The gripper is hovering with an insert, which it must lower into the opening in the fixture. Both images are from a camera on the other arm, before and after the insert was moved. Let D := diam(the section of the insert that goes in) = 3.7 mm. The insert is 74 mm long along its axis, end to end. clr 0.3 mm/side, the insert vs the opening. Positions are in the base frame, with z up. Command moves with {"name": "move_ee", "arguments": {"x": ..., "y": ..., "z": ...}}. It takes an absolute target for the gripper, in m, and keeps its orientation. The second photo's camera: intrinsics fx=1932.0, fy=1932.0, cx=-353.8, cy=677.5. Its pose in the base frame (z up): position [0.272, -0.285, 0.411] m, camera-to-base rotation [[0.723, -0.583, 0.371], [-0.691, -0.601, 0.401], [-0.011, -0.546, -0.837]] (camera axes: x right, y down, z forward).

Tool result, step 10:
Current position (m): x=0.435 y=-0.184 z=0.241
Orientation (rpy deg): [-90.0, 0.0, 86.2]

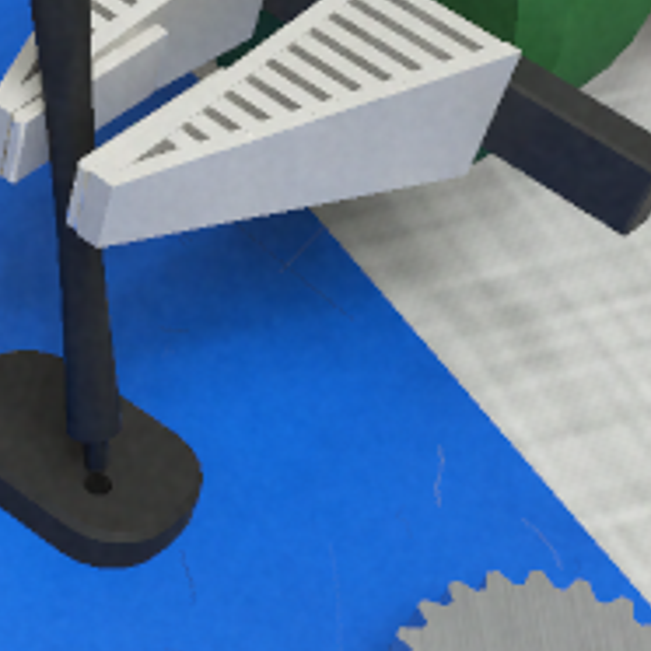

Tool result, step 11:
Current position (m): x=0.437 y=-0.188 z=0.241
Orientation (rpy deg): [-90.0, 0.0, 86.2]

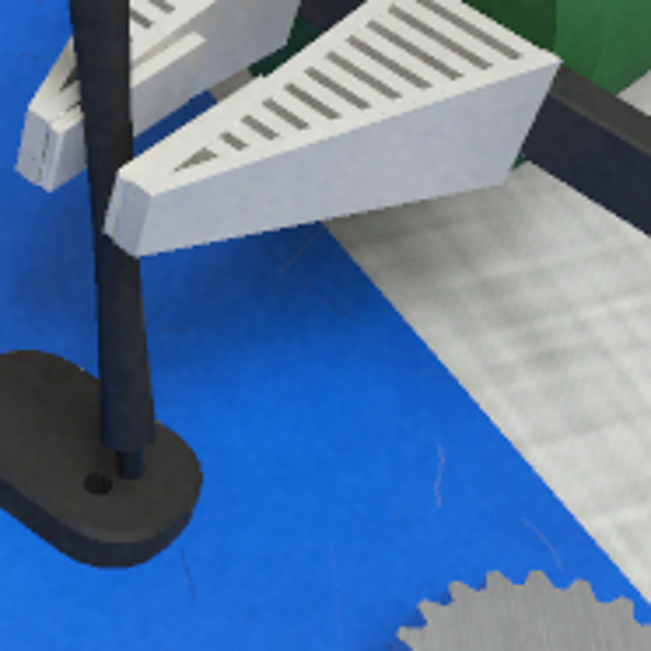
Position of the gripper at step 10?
x=0.435 y=-0.184 z=0.241

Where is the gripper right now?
x=0.437 y=-0.188 z=0.241

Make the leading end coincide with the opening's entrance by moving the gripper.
{"name": "move_ee", "arguments": {"x": 0.434, "y": -0.185, "z": 0.238}}
